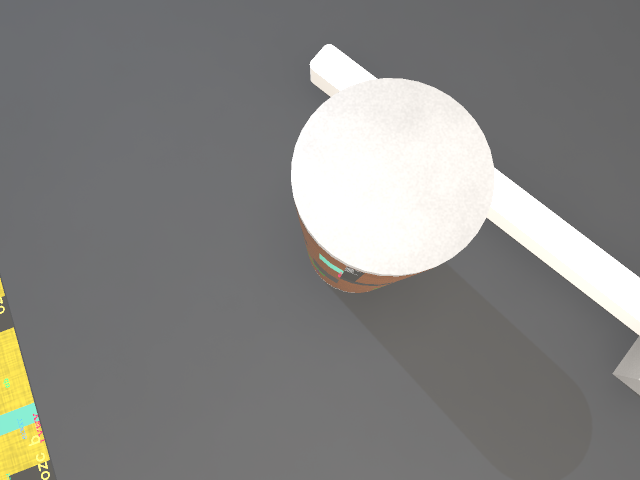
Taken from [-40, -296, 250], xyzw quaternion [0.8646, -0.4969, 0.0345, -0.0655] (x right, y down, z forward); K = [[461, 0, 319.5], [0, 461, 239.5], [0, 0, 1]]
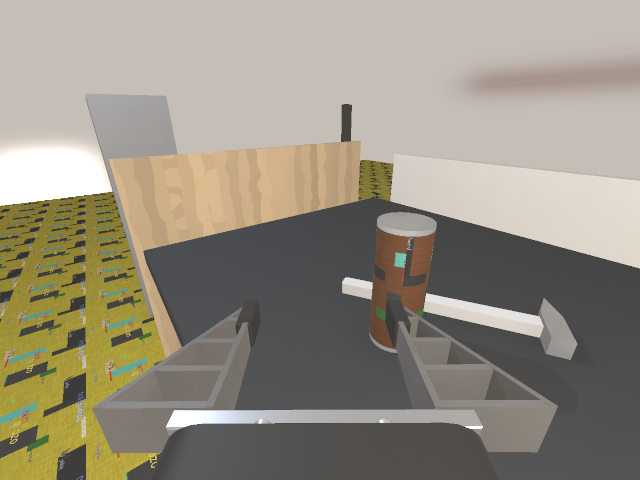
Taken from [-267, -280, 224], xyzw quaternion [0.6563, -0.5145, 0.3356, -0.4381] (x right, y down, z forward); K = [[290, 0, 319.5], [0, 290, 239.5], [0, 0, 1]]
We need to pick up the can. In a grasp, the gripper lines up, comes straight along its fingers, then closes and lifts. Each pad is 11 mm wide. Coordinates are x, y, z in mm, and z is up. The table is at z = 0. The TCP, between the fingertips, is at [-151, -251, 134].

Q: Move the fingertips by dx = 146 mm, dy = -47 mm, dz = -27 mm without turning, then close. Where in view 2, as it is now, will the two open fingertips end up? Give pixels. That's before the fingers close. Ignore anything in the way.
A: [374, 249] and [440, 248]

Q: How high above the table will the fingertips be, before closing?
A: 107 mm

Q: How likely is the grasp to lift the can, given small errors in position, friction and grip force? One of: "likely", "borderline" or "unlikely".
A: likely

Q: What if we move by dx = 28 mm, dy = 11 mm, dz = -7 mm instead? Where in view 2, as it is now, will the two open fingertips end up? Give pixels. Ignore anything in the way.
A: [264, 290] and [368, 289]

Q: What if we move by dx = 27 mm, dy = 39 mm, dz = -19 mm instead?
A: [224, 302] and [323, 301]
